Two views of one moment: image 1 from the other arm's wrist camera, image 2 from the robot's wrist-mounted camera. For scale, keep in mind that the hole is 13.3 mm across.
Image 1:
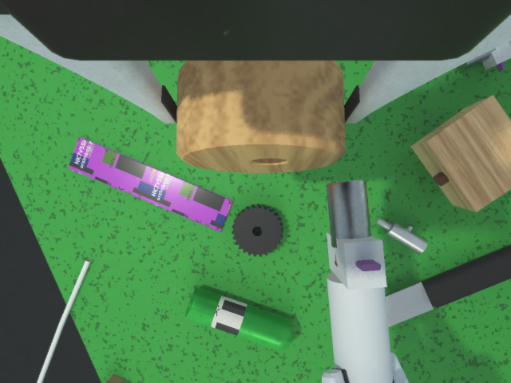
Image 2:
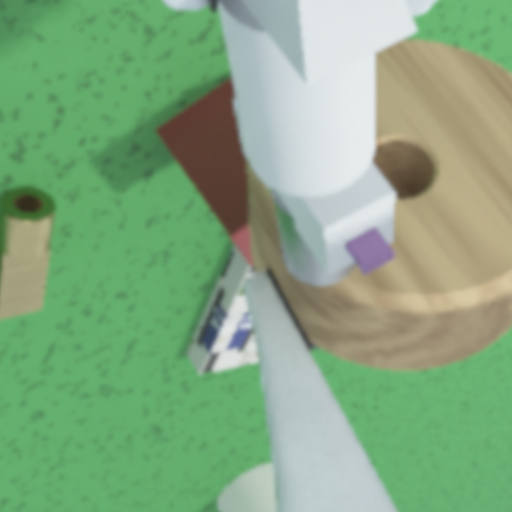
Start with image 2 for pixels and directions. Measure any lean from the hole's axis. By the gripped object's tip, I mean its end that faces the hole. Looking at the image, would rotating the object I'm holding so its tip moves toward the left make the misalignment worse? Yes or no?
No
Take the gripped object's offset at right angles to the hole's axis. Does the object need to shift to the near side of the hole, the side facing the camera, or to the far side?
far
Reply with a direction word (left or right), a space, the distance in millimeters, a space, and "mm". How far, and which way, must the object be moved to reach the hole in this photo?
right 11 mm
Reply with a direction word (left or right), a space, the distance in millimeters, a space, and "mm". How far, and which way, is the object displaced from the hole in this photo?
left 11 mm
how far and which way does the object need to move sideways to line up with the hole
11 mm right
